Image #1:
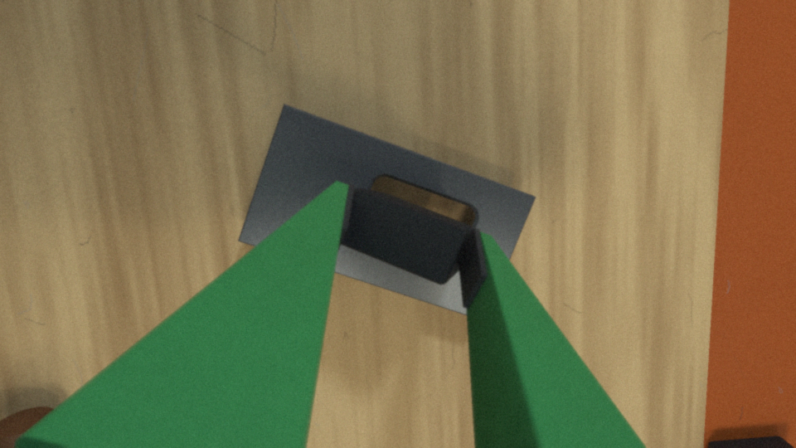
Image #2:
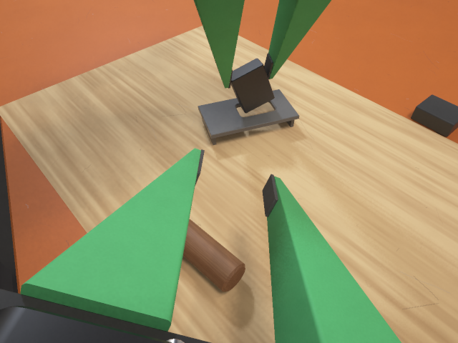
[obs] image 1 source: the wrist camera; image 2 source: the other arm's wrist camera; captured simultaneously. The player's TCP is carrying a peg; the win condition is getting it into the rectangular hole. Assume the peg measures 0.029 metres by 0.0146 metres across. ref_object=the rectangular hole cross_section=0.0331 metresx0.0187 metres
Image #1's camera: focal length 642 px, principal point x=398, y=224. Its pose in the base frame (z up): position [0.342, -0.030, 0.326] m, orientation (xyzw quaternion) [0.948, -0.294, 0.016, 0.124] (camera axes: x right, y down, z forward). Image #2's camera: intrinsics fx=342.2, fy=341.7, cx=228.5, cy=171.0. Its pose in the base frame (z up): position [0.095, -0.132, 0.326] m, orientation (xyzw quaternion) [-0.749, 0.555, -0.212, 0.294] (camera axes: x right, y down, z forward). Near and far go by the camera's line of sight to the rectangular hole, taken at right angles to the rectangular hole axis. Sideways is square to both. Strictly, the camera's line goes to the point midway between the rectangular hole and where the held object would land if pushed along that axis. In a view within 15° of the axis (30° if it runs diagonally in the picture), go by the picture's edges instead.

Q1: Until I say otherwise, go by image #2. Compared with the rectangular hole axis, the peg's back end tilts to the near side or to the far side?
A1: Near side
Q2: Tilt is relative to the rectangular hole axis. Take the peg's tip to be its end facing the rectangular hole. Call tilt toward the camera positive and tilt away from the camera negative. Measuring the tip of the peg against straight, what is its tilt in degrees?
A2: -2°
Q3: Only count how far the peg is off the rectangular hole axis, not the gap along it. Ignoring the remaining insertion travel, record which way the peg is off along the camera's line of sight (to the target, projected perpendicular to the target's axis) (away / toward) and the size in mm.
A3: Toward, 1.5 mm
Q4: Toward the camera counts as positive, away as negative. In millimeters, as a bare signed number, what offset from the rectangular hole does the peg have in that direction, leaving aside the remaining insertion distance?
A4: 1.5
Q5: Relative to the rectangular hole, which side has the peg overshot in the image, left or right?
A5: Right
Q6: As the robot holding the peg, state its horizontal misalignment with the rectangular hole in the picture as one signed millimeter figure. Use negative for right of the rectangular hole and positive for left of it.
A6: -1.3 mm
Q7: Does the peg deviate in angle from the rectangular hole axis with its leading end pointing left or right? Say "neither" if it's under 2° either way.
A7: Right
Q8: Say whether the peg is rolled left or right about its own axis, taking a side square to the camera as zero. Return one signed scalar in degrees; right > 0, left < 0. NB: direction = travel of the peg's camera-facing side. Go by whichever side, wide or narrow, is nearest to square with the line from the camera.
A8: 9
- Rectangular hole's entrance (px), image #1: x=417, y=221
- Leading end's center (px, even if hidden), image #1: x=420, y=232
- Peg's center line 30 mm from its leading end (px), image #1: x=402, y=235
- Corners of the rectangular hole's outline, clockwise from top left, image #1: x=377, y=173, x=479, y=210, x=456, y=266, x=355, y=232
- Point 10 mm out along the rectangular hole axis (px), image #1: x=422, y=229
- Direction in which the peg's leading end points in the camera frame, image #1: [0.18, -0.01, 0.98]
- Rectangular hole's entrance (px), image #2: x=255, y=107
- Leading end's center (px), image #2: x=257, y=102
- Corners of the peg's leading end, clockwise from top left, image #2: x=240, y=105, x=268, y=91, x=274, y=98, x=245, y=113
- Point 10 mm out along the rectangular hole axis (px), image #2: x=256, y=97
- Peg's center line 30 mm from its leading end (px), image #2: x=246, y=74
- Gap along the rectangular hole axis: 6.5 mm
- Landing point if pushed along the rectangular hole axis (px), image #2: x=257, y=108
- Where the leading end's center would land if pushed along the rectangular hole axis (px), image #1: x=417, y=227
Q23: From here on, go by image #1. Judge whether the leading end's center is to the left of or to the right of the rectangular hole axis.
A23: Left
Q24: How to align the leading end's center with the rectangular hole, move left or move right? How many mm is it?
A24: Right, 1.1 mm
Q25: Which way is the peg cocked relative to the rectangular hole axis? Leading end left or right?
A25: Right
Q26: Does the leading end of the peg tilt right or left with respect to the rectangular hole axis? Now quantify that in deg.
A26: Right, 8°
